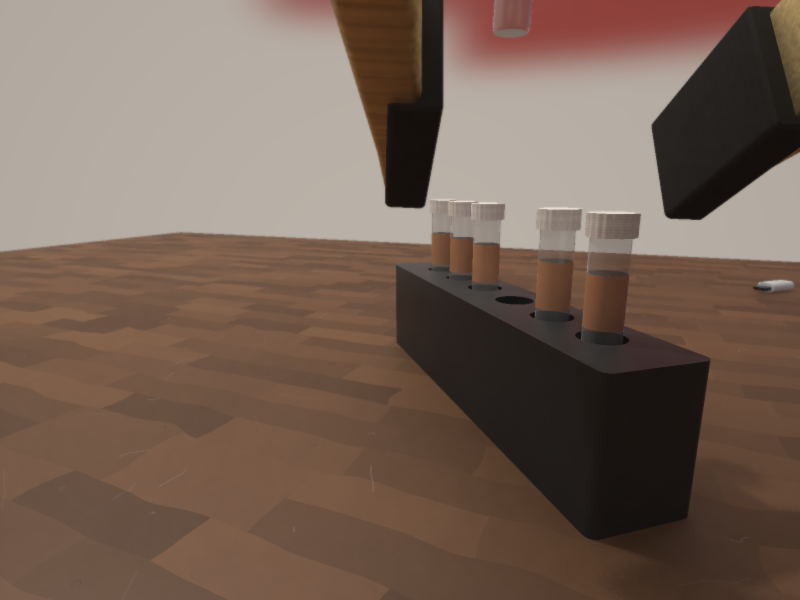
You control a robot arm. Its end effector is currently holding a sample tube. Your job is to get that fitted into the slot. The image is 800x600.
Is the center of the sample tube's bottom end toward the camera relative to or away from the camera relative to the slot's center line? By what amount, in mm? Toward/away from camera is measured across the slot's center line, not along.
Toward, 18 mm
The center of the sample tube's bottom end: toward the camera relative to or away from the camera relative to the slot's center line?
Toward
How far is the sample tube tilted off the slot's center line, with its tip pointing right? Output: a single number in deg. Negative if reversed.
-2
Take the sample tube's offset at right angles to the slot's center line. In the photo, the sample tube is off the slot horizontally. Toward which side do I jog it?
The right side
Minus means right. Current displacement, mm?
4 mm
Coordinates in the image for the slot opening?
(514, 300)
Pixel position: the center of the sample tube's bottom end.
(510, 33)
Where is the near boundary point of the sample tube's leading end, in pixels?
(510, 28)
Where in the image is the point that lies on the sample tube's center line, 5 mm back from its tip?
(512, 11)
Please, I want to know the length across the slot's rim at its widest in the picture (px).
39 px
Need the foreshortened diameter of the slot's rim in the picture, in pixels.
8 px
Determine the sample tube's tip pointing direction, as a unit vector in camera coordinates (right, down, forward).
[-0.03, 0.97, 0.26]
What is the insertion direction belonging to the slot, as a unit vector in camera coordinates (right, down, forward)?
[0.00, 0.97, 0.23]
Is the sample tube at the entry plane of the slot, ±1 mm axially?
No
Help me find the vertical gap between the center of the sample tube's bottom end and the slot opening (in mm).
73 mm
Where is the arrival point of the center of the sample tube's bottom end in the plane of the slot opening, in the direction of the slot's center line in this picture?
(498, 313)
